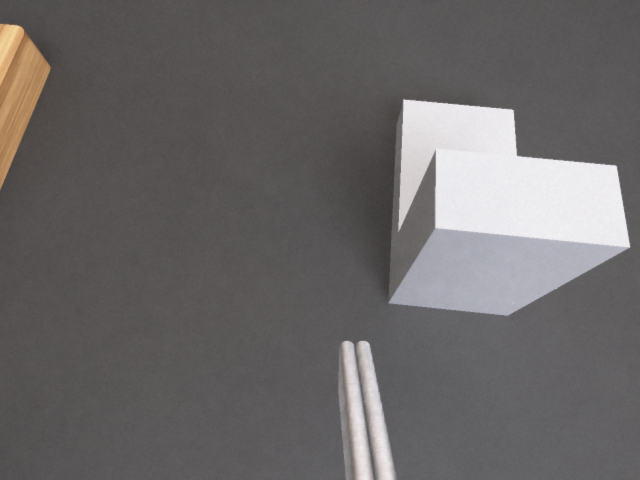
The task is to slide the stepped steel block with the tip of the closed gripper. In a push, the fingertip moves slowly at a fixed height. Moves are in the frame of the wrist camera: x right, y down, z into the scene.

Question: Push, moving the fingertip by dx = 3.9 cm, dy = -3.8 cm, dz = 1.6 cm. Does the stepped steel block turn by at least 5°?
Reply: No.

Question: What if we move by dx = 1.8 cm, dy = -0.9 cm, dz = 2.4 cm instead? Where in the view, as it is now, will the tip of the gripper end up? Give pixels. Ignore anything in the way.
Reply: (408, 312)

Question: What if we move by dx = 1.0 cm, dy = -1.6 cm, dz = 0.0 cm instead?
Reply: (394, 300)

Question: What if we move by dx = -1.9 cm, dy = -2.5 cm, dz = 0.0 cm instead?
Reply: (274, 263)

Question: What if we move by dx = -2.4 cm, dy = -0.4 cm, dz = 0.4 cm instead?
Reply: (257, 347)

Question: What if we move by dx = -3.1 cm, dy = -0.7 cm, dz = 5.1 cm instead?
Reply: (254, 307)

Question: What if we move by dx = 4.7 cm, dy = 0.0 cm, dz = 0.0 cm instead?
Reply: (547, 366)

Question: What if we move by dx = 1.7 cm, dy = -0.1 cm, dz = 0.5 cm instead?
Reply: (420, 359)
